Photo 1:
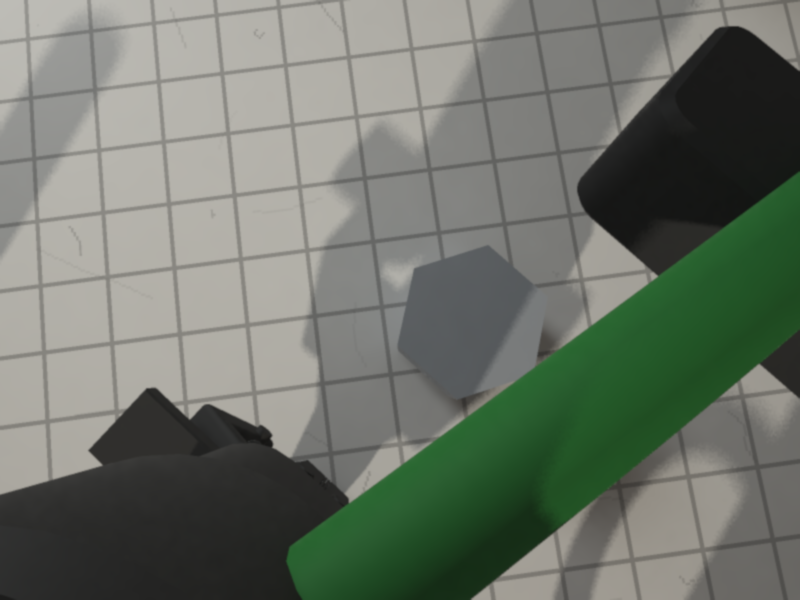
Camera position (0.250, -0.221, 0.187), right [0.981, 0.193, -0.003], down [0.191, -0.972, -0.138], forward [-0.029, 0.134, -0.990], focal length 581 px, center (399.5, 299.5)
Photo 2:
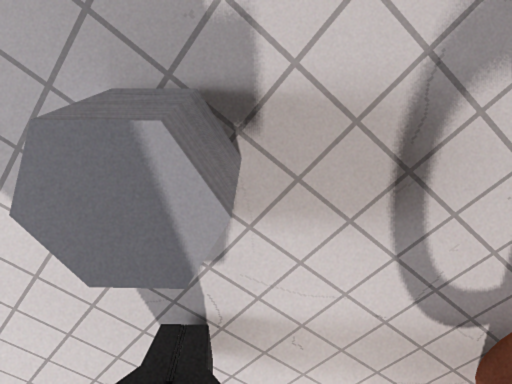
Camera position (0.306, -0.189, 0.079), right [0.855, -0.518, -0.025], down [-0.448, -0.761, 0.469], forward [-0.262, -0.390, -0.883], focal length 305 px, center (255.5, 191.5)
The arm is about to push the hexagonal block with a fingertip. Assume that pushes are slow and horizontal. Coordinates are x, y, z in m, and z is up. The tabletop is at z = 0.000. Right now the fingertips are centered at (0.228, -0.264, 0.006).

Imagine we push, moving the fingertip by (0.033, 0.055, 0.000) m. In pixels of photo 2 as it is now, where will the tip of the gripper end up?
(163, 194)

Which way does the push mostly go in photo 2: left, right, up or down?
up

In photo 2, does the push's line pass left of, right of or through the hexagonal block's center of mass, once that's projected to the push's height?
Through it

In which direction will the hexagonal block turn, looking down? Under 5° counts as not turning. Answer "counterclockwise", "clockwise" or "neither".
neither

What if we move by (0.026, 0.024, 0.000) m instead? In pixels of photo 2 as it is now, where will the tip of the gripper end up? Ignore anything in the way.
(206, 277)

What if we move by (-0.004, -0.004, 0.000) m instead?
(185, 353)
